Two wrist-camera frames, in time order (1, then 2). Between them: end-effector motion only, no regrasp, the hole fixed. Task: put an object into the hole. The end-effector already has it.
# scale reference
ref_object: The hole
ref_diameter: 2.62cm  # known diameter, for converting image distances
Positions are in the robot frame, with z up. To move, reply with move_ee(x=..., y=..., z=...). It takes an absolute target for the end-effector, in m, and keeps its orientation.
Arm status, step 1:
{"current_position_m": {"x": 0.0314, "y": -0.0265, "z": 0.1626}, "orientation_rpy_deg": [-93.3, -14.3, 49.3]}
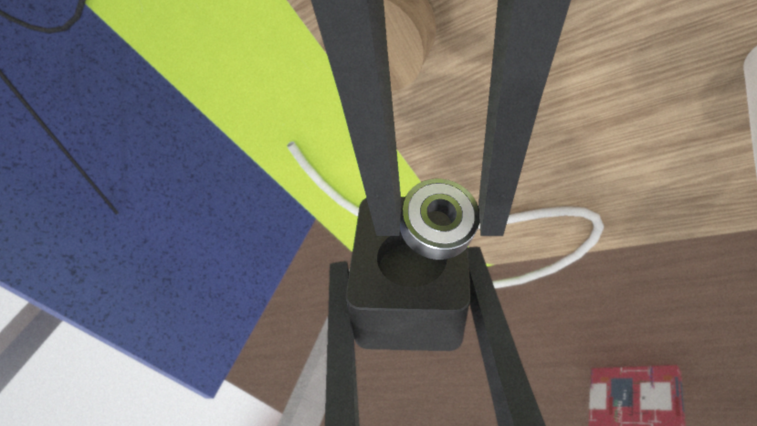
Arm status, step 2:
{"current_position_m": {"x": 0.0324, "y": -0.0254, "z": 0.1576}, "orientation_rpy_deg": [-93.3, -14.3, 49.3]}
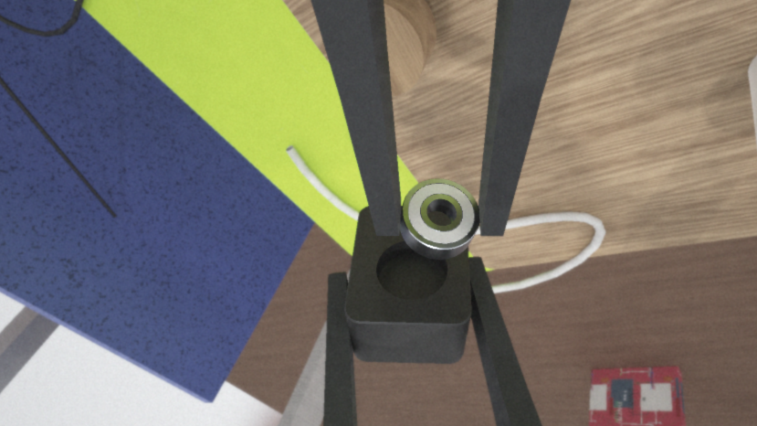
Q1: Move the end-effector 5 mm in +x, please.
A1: move_ee(x=0.0374, y=-0.0254, z=0.1576)
